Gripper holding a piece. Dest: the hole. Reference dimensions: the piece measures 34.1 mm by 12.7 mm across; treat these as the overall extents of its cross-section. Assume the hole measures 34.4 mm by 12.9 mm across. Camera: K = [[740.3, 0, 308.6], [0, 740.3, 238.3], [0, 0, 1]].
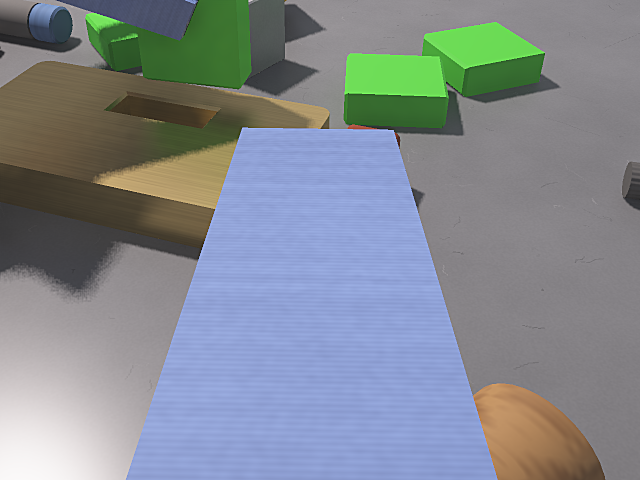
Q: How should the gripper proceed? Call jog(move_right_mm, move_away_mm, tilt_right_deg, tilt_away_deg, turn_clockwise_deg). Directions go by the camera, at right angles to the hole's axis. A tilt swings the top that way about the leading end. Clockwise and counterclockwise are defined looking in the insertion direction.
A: jog(-12.9, -7.4, 0, 0, 7)
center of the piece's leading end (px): (198, 77)
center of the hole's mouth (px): (162, 109)
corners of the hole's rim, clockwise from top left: (107, 109), (127, 92), (217, 108), (200, 126)
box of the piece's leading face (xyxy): [148, 66, 247, 89]
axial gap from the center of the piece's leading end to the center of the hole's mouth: 6.8 mm
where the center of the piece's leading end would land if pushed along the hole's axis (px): (199, 95)
